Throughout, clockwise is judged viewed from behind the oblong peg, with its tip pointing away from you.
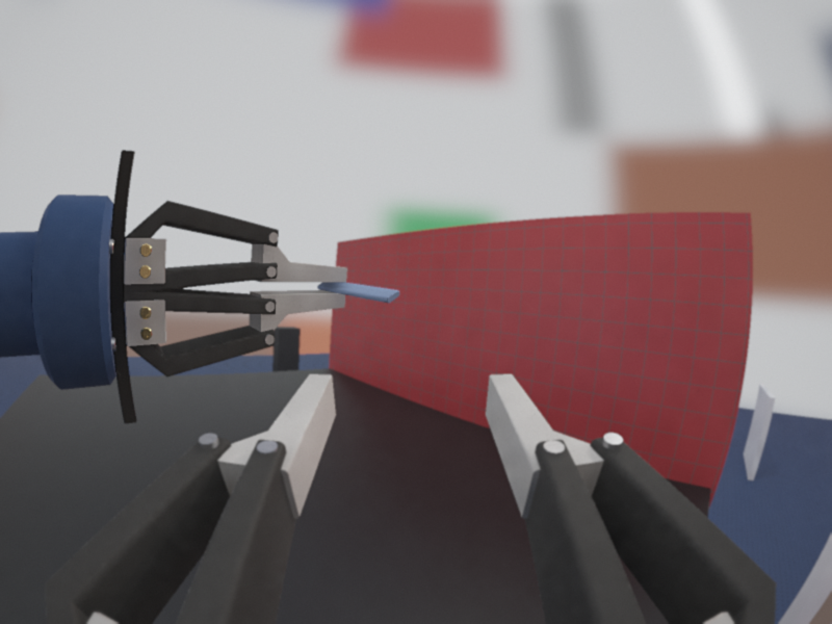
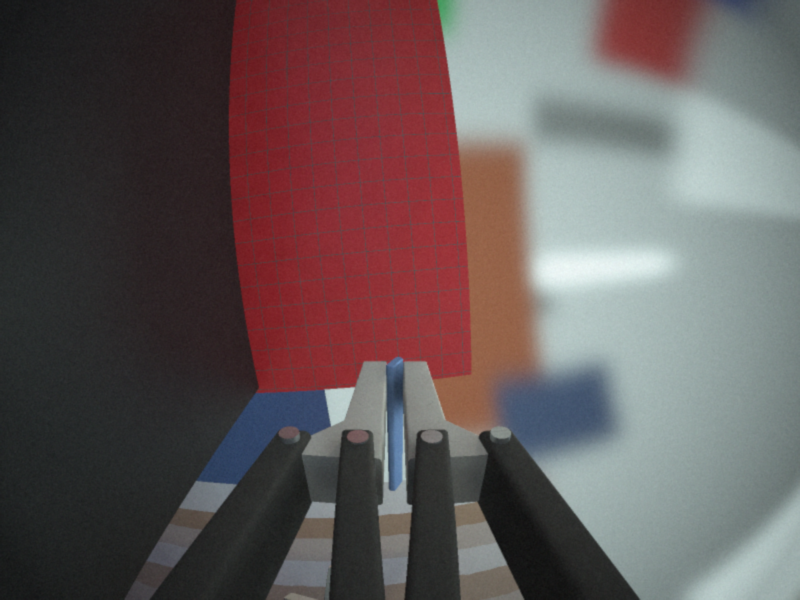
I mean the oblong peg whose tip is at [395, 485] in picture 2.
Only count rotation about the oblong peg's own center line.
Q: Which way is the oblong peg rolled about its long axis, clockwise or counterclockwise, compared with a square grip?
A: Clockwise
